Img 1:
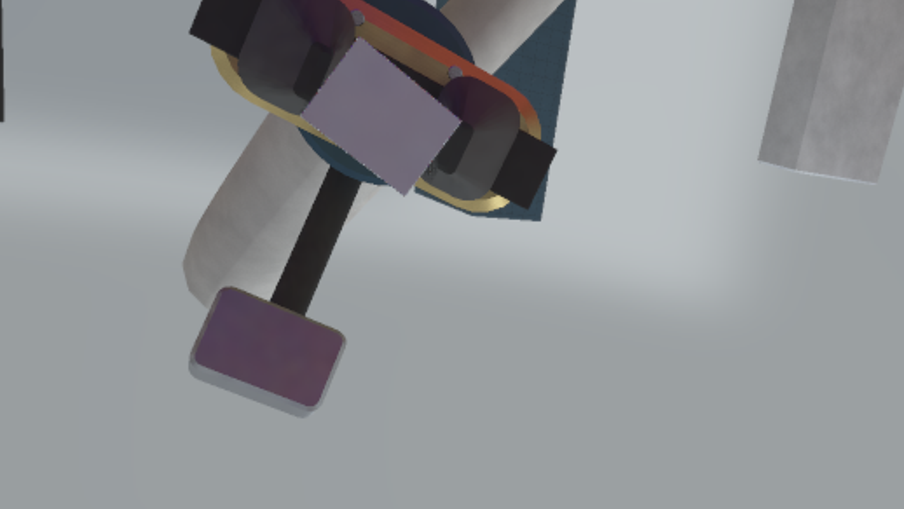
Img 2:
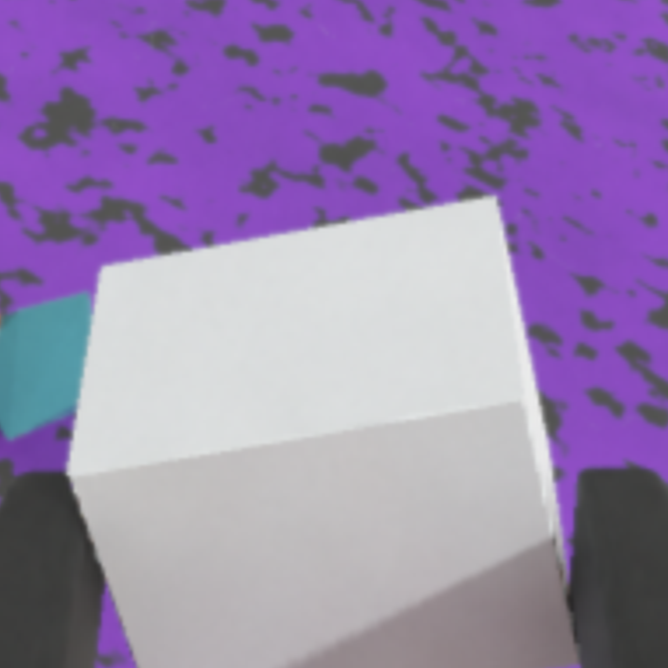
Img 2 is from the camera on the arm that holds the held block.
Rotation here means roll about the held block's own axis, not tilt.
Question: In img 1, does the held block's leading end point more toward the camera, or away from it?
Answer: toward
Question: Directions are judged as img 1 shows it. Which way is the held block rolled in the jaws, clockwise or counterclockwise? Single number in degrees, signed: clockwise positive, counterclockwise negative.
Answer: 12
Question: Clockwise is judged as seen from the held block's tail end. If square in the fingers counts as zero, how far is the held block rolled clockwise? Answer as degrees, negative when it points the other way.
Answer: -12
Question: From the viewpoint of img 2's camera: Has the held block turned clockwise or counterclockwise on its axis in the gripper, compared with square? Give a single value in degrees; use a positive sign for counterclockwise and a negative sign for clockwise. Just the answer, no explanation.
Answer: 12
